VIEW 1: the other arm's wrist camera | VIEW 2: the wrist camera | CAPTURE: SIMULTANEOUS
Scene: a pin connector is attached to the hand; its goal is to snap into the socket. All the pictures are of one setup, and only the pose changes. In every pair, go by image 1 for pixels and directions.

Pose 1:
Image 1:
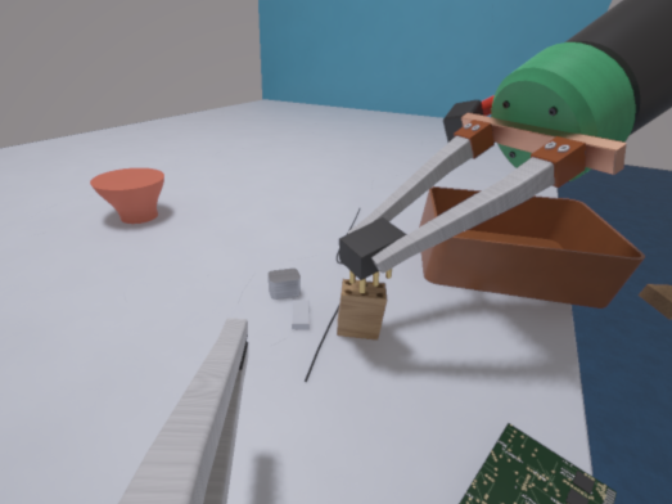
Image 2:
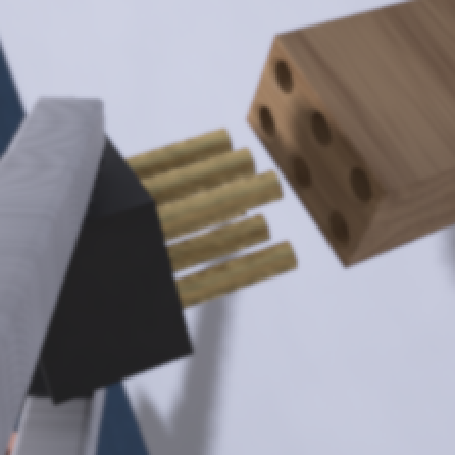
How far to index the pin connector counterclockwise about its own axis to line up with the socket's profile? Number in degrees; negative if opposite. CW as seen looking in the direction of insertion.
-37

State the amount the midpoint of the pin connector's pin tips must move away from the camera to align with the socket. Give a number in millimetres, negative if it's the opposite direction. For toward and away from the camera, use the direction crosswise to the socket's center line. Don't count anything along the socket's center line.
2.2

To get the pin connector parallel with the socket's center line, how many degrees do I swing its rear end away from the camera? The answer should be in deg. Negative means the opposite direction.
12

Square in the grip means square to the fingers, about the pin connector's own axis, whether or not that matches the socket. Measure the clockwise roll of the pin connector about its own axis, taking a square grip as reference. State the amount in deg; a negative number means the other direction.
-12

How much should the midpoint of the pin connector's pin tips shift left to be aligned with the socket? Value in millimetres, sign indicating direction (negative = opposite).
3.3
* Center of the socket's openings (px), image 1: (364, 288)
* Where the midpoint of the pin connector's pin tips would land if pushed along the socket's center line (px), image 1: (368, 290)

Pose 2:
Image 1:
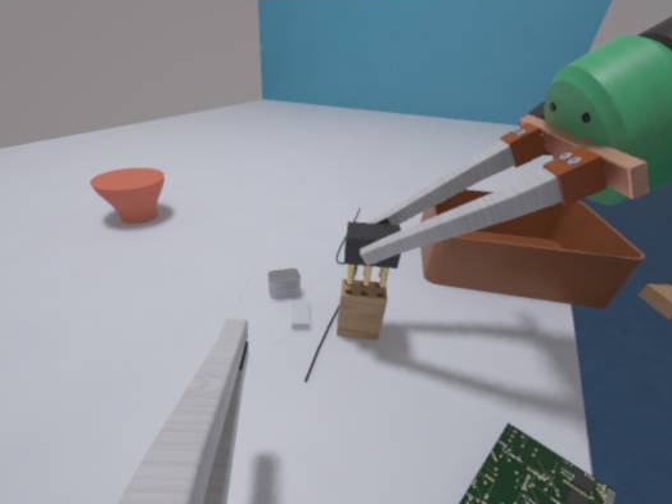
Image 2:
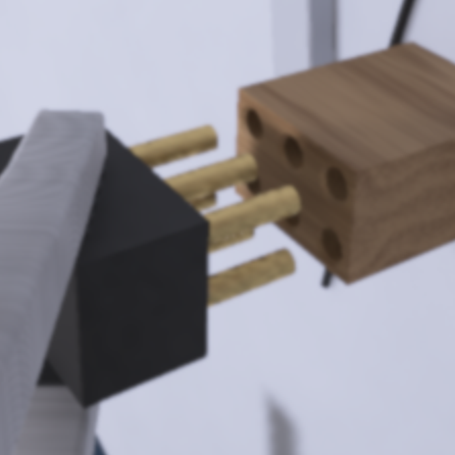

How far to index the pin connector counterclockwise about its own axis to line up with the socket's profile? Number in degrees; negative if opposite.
0

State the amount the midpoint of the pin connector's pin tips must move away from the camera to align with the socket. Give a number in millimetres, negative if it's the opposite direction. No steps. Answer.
0.0

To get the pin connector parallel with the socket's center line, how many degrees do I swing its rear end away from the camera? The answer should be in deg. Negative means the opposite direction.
0

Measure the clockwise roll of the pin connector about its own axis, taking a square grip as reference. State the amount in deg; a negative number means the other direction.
0

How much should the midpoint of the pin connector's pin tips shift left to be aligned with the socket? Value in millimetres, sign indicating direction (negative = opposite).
0.0
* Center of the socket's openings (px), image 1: (364, 288)
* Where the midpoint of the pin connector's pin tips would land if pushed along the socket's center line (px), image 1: (364, 288)

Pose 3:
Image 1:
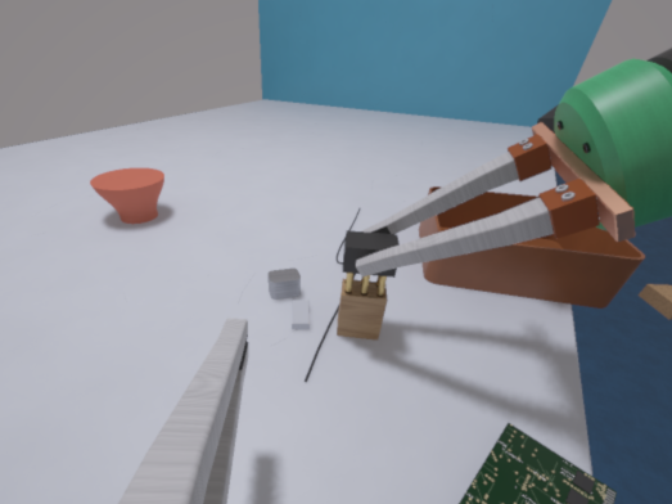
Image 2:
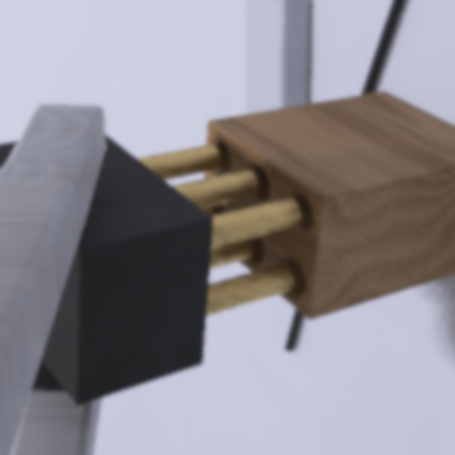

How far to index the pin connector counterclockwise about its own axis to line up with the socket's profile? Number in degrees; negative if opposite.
0

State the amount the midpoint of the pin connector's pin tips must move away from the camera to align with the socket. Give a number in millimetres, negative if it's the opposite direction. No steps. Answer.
-0.2

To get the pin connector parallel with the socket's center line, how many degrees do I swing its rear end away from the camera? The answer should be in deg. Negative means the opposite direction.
0

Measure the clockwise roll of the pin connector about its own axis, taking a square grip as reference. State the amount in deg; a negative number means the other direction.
-4

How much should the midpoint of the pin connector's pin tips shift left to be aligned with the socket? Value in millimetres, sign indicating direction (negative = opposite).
-0.4
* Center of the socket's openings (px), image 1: (364, 288)
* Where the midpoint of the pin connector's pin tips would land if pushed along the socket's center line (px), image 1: (363, 288)

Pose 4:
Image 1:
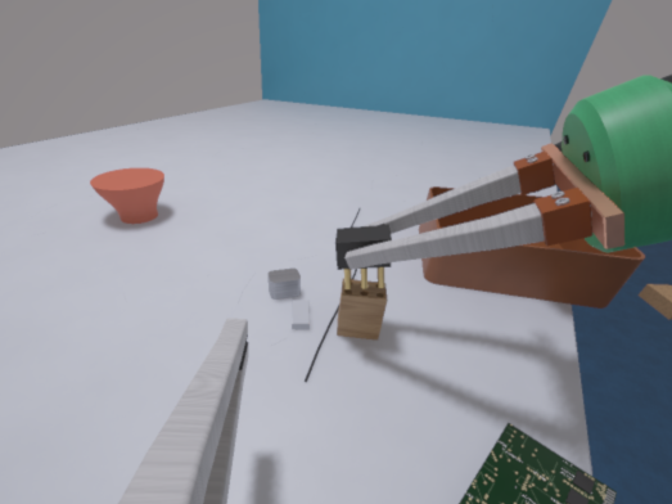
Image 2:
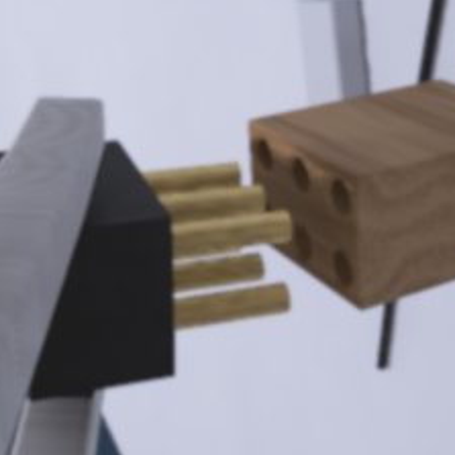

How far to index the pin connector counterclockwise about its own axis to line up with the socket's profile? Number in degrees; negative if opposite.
0

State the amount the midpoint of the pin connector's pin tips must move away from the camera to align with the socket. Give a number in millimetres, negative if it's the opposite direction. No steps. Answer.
2.8

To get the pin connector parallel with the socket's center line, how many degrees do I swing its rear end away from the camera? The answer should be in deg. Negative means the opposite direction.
-2

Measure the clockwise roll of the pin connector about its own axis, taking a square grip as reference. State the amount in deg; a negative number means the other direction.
-11

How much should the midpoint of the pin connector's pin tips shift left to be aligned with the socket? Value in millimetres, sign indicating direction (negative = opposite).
-0.6
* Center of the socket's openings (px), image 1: (364, 288)
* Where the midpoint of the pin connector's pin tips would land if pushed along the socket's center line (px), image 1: (363, 290)
